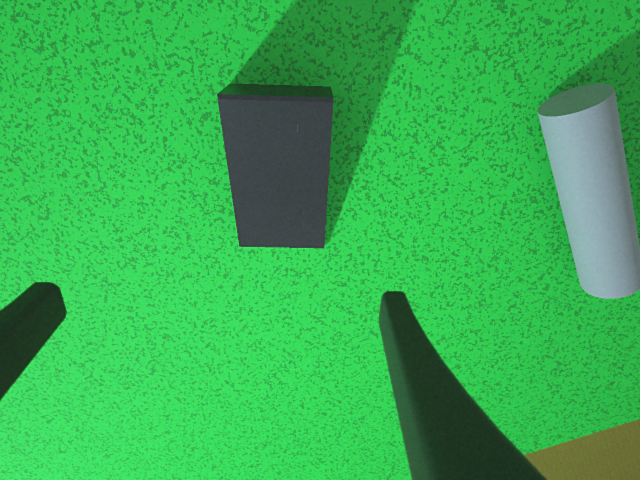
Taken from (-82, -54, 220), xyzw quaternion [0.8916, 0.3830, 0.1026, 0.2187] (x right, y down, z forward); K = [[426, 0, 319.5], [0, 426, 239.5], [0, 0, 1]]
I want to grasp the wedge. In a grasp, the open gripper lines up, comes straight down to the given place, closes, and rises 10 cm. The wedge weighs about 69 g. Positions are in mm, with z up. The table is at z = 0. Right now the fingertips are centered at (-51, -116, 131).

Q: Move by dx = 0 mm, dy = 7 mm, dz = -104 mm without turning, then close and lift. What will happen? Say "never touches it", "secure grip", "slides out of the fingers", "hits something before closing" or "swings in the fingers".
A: never touches it

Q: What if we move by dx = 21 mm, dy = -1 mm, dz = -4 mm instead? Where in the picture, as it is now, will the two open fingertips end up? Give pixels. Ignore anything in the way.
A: (136, 339) and (422, 345)

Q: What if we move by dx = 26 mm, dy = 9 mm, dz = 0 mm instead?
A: (169, 338) and (466, 344)

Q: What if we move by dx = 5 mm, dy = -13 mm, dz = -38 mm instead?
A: (111, 264) and (344, 270)

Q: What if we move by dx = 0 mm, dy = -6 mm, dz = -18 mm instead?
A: (85, 273) and (356, 280)

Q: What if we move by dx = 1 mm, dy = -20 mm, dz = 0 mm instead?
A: (25, 344) and (324, 350)
